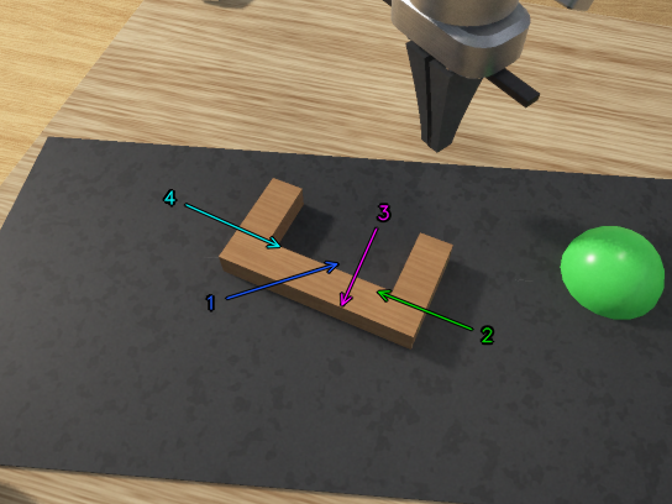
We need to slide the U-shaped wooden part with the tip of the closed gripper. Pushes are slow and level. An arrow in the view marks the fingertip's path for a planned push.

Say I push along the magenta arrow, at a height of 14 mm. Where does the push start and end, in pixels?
From (376, 228) to (342, 304)

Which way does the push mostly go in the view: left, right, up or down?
down

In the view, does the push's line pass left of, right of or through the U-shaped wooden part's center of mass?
Right of it

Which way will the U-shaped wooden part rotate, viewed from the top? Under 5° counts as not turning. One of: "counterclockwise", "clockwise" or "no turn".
clockwise
